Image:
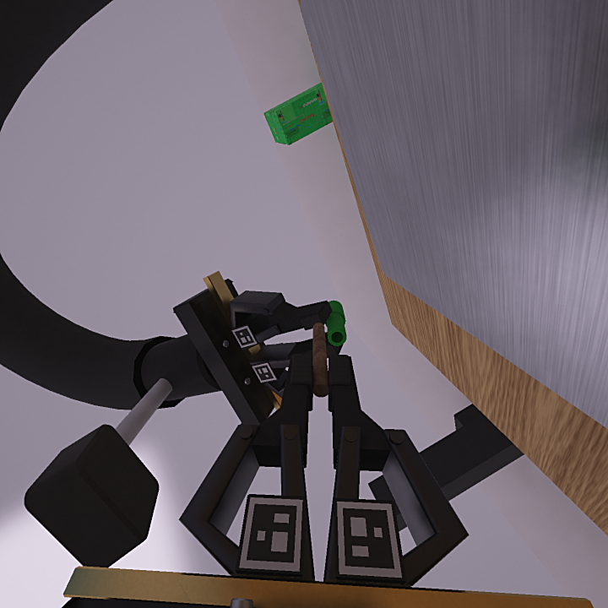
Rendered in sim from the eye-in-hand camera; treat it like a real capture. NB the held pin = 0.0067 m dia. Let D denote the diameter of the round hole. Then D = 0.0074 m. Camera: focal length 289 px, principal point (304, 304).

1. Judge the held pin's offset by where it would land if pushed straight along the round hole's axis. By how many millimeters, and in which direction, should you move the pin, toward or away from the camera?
10.5 mm away from the camera

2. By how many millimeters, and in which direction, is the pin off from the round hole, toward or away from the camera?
10.5 mm toward the camera

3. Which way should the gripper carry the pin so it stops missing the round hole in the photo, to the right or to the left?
It should carry it to the right.

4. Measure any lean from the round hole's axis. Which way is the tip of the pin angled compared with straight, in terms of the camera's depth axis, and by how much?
Toward the camera, 6°

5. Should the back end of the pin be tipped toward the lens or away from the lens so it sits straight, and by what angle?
Toward the lens, 6°
